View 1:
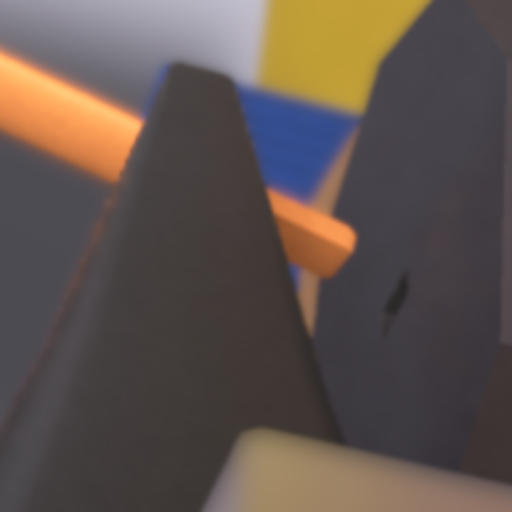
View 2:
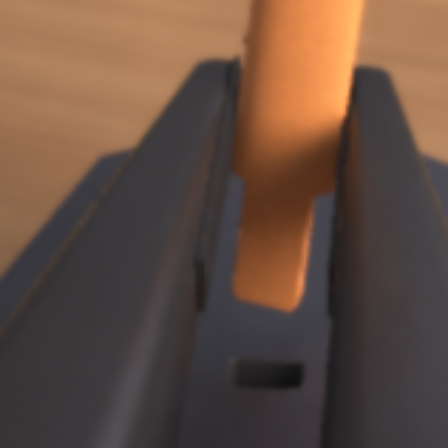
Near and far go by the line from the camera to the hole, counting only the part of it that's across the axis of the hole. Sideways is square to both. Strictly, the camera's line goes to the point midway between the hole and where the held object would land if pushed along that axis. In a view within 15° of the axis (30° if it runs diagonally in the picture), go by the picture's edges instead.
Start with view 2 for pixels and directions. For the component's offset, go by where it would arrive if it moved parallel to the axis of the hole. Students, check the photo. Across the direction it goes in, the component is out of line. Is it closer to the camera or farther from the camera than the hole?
Farther
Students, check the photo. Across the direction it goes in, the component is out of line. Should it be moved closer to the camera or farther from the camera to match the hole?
Closer
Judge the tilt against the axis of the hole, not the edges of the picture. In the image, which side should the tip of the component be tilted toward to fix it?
Right
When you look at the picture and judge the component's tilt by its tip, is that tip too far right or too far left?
The tip is too far left.
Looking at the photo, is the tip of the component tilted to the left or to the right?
To the left.
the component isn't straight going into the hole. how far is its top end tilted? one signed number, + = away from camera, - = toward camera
+8°
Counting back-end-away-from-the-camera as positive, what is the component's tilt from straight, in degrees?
8 degrees
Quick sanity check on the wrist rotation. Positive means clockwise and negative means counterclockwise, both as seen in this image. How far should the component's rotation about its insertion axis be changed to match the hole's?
-9°
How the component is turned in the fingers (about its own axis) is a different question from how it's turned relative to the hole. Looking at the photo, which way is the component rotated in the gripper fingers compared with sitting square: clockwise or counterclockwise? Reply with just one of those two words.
clockwise
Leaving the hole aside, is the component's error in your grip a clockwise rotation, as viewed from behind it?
Yes
